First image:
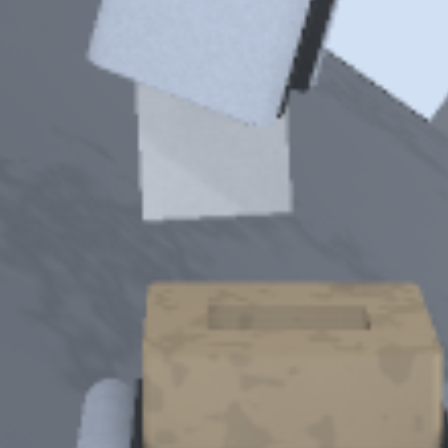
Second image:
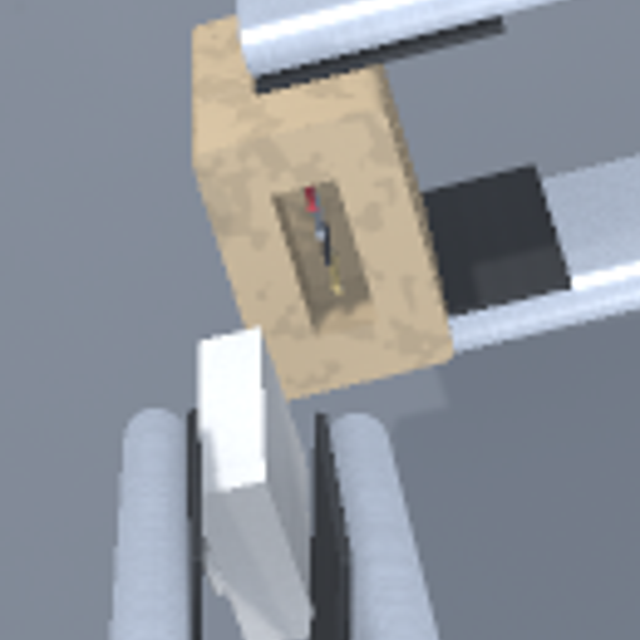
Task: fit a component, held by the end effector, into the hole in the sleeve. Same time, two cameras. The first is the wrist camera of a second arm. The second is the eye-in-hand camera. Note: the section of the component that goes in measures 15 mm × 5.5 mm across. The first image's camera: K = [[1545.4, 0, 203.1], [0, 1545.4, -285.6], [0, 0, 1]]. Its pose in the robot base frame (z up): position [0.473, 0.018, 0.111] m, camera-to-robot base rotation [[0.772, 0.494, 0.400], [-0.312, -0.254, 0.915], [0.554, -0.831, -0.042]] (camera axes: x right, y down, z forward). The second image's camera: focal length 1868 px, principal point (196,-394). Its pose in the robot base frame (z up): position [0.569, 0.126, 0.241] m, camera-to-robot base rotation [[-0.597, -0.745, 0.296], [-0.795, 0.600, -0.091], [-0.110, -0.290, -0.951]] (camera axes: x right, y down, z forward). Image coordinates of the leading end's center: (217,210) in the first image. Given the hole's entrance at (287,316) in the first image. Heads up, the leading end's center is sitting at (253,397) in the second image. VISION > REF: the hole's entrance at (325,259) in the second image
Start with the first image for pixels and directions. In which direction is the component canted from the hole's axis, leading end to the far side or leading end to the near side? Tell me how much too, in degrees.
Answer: 1.9° to the near side
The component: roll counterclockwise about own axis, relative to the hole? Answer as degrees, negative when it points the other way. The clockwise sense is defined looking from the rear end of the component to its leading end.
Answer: 0.5
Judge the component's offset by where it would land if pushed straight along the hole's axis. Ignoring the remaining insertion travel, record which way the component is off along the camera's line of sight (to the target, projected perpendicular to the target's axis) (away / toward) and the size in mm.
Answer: Away, 8.7 mm
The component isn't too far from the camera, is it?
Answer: Yes, it is.
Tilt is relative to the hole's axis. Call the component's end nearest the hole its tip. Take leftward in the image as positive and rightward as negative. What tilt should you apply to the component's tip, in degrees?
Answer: 3.2°
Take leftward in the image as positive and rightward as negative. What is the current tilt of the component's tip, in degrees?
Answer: -3.2°
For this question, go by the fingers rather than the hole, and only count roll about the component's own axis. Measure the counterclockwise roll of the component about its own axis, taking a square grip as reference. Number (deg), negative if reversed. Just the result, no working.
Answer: 18.0
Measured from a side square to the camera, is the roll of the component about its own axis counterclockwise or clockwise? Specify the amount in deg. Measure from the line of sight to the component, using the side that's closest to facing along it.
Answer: 0.0°
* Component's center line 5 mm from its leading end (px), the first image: (214,161)
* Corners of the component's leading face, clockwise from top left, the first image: (144,207), (288,199), (292,214), (143,223)
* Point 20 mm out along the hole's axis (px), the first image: (287,110)
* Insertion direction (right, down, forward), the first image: [0.00, 1.00, 0.01]
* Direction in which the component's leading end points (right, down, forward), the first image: [0.05, 1.00, -0.03]
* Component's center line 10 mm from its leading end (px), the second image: (255,486)
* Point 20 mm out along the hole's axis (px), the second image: (344,411)
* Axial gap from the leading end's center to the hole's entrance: 7.3 mm
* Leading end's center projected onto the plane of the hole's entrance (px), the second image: (250,343)
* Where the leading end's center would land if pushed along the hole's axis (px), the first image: (217,282)
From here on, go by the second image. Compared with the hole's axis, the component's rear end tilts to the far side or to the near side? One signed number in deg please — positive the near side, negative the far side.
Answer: -3.5
